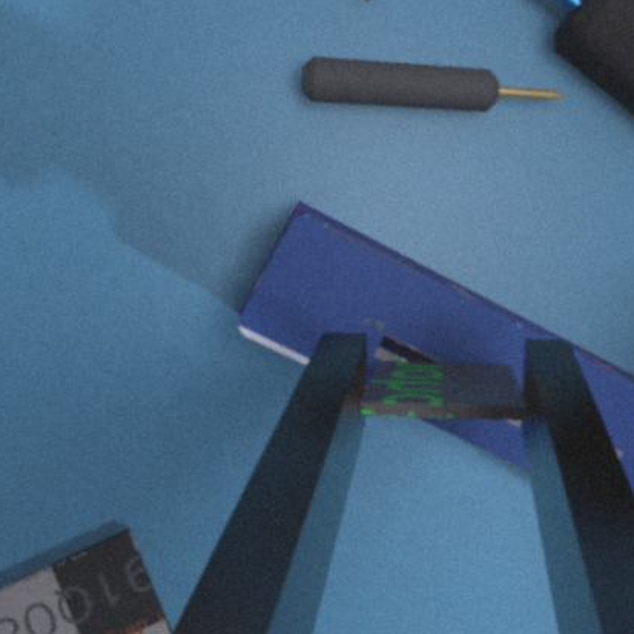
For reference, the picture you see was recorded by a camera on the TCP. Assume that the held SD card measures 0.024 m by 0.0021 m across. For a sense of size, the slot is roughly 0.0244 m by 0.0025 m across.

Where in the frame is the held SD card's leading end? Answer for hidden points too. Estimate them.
(444, 368)
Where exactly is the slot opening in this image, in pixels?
(437, 368)
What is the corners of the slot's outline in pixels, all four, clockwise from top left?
(384, 334), (495, 389), (489, 401), (378, 346)
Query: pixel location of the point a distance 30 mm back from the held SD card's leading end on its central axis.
(443, 407)
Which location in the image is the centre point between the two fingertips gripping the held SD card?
(444, 378)
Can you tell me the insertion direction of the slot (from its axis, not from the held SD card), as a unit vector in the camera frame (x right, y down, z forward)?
[-0.19, -0.04, 0.98]
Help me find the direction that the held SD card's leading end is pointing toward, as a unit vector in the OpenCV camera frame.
[0.00, 0.03, 1.00]
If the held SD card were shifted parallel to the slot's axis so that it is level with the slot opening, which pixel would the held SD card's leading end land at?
(441, 362)
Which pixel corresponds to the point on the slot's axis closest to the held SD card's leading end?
(441, 374)
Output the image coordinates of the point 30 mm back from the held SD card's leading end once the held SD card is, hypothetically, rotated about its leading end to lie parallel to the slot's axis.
(482, 422)
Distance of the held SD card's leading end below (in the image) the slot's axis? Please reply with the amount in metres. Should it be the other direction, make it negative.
-0.0011
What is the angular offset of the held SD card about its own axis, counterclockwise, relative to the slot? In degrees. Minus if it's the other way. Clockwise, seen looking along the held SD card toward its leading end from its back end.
26
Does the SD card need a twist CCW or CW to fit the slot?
It needs a 26° twist CW.
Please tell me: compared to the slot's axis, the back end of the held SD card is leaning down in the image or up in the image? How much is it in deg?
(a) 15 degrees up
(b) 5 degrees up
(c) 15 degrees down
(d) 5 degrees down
b
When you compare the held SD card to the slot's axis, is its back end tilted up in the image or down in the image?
Up
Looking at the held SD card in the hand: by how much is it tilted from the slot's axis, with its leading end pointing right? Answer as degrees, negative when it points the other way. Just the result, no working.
11
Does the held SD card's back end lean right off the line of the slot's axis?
No
